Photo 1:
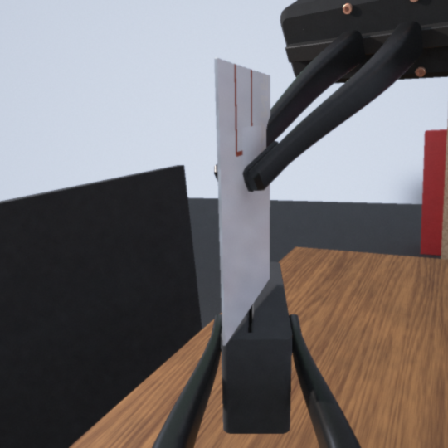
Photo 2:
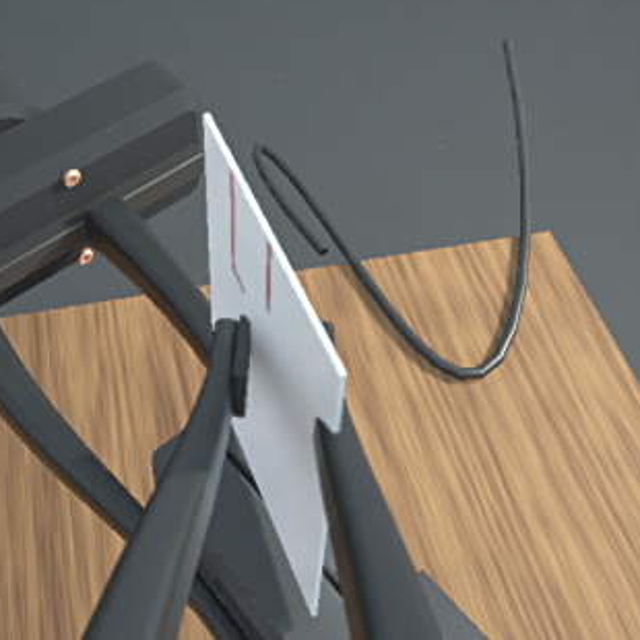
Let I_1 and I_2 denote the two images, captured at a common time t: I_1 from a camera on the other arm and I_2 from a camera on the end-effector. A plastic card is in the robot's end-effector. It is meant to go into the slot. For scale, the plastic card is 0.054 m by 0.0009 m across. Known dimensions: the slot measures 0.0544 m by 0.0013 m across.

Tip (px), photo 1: (249, 306)
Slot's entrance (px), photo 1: (250, 297)
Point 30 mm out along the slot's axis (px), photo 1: (250, 227)
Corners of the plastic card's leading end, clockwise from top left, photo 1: (266, 280), (268, 280), (226, 343), (224, 343)
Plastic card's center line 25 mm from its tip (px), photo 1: (249, 245)
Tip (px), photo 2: (260, 488)
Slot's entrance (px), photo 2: (291, 530)
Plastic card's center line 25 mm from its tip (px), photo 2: (262, 428)
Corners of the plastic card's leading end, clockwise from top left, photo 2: (216, 387), (220, 385), (313, 608), (309, 609)
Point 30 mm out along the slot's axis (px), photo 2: (300, 465)
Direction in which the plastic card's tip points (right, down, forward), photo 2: [-0.03, 0.75, 0.66]
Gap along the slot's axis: 0.0011 m
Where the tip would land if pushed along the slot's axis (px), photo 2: (260, 490)
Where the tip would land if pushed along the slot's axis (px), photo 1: (249, 309)
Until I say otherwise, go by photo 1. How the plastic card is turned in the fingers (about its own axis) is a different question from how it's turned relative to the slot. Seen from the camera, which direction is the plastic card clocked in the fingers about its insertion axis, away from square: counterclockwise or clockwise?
counterclockwise
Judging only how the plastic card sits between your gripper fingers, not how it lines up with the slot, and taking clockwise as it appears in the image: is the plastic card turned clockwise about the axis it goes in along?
No
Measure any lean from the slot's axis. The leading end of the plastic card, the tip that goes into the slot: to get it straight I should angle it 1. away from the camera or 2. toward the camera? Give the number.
2
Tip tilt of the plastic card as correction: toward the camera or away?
As correction, the tip should be tilted 2° toward the camera.
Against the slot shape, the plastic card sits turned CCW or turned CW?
CW
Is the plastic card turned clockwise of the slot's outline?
Yes.
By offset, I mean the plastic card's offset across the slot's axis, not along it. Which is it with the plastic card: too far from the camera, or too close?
Too close to the camera, 10.5 mm.
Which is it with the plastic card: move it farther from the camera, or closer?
Move it farther from the camera, 10.5 mm.
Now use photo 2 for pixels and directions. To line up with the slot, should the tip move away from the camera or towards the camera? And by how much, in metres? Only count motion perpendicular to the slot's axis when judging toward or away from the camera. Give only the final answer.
0.0075 m towards
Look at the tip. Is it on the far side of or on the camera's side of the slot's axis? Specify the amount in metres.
0.0075 m to the far side
